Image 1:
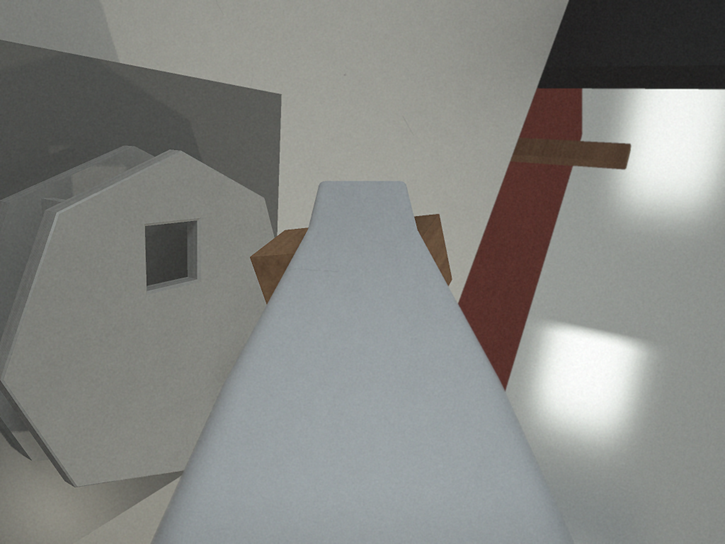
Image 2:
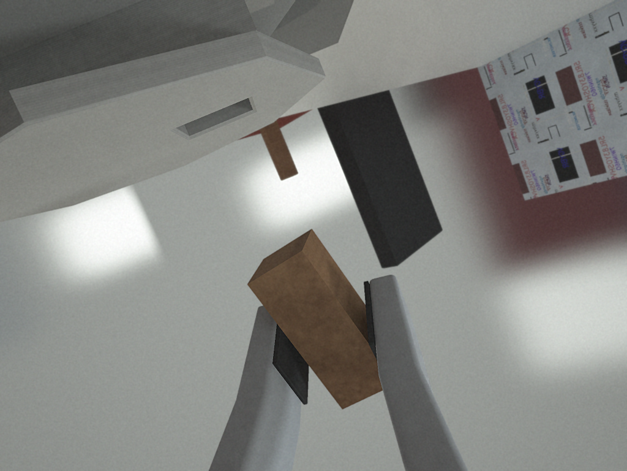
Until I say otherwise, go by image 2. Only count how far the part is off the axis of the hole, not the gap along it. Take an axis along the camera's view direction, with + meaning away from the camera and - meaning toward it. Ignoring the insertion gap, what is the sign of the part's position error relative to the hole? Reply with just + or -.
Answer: +
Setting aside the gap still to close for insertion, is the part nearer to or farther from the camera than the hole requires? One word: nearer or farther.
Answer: farther
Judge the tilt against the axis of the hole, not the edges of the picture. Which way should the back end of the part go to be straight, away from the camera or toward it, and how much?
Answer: Toward the camera, 4 degrees.
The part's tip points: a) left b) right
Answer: a
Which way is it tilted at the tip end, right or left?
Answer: left
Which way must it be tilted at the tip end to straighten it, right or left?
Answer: right
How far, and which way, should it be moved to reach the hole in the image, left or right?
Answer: 1 mm left
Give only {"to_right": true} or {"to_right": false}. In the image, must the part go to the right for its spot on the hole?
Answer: {"to_right": false}
